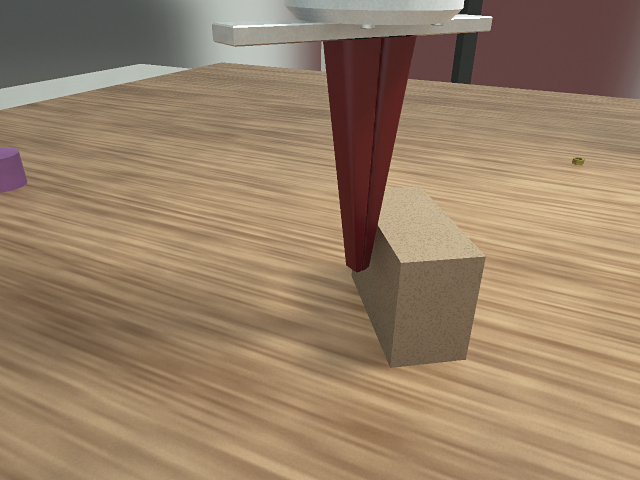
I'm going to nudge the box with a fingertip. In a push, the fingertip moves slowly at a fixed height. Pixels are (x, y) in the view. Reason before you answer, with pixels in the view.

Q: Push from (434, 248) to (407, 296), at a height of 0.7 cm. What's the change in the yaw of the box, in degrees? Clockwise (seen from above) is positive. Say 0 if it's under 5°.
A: Center of mass: (406, 268)
Looking along the push, its line passes 0.1 cm left of the center of mass.
The fingertip meets that side 55° from head-on, so it slides along it, and the force ends up right of the center of mass.
That turns it counterclockwise.
Answer: -25
